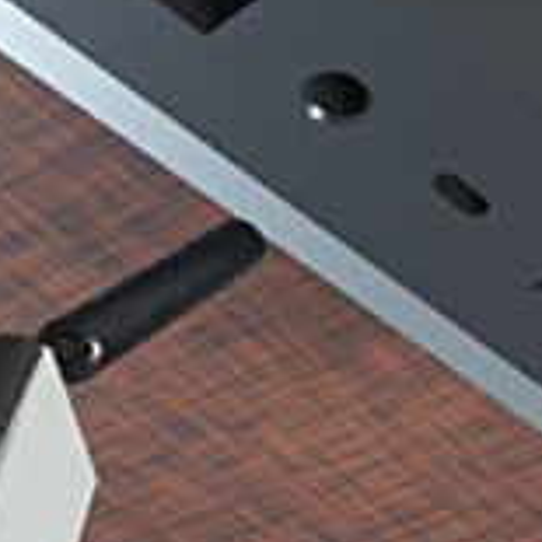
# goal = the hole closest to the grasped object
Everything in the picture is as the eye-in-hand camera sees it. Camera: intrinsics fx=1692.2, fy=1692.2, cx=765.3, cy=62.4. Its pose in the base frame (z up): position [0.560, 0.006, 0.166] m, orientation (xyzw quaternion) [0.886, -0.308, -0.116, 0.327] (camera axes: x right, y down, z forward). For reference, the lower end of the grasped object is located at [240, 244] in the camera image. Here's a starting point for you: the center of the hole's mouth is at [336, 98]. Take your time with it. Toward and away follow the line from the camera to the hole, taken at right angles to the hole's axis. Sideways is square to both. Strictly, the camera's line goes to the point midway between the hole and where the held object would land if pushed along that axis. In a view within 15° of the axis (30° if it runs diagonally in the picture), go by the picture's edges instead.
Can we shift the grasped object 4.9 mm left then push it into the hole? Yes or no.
No. That move goes the wrong way. Tilt the grasped object's back end 18° right and 27° farther from the camera, pivoting on its leading end. Shift the grasped object 4.9 mm right. Then guide it straight in.

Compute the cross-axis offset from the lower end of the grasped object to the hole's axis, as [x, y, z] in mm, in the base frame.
[2.6, -4.2, 0.0]

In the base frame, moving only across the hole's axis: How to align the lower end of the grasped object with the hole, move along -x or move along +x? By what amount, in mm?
+x, 2.6 mm

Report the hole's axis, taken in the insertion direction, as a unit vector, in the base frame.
[0.00, 0.00, -1.00]
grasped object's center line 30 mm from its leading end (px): [83, 342]
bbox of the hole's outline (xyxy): [305, 75, 368, 121]
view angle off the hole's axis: 44°
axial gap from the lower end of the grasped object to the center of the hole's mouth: 23.2 mm
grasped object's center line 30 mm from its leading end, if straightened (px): [155, 504]
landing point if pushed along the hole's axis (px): [291, 86]
